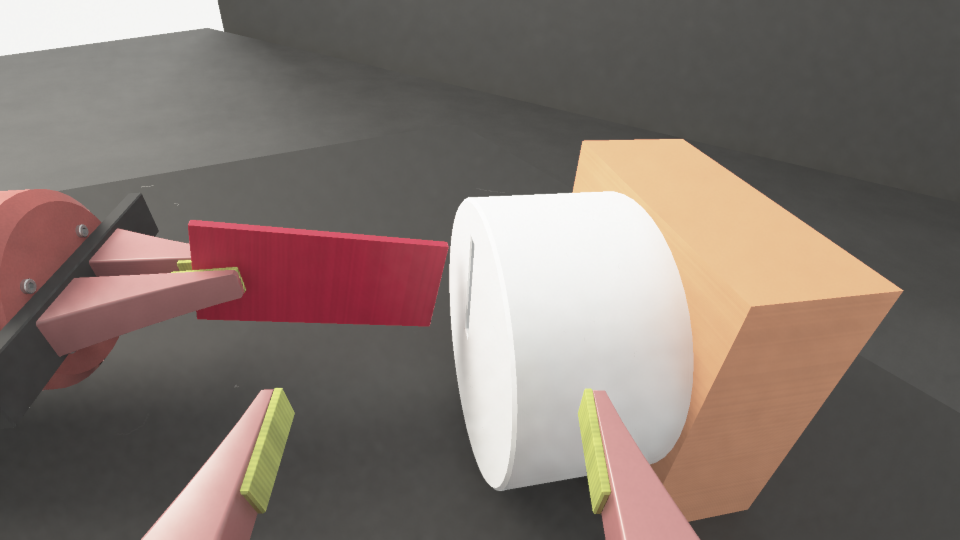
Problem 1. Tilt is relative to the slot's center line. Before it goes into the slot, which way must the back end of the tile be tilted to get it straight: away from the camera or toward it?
The back end must be tilted 6.4° away from the camera.
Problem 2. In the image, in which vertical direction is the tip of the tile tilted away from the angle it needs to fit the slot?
Down
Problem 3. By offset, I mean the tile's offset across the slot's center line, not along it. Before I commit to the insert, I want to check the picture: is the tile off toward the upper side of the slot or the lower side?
It's off toward the upper side in the picture.
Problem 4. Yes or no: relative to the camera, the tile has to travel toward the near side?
Yes
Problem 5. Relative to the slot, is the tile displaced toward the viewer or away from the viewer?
Away from the viewer
